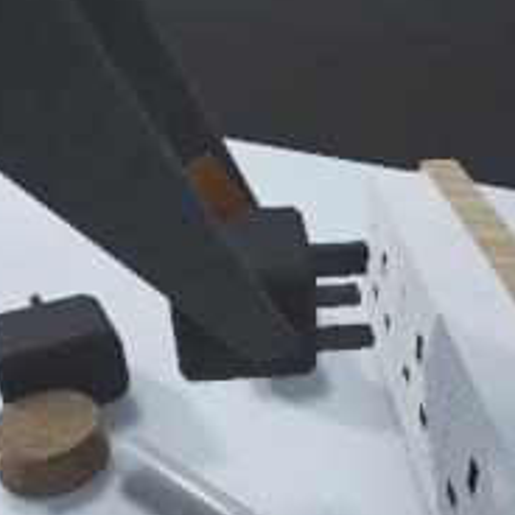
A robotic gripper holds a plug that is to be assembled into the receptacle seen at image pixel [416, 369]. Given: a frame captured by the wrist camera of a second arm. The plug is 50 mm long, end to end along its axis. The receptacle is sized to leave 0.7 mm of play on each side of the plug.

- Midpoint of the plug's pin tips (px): (366, 283)
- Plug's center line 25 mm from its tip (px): (273, 289)
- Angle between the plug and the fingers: 57.6°
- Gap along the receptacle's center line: 16.1 mm
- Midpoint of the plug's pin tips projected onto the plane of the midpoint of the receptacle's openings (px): (425, 279)
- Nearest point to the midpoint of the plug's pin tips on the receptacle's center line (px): (363, 373)
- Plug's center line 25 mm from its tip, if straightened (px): (273, 289)
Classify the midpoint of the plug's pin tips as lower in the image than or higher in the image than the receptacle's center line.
Higher
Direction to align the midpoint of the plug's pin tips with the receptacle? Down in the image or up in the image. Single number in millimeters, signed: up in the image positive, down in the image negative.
-25.2
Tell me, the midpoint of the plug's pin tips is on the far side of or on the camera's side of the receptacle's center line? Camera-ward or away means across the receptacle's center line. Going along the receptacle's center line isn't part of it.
Camera's side
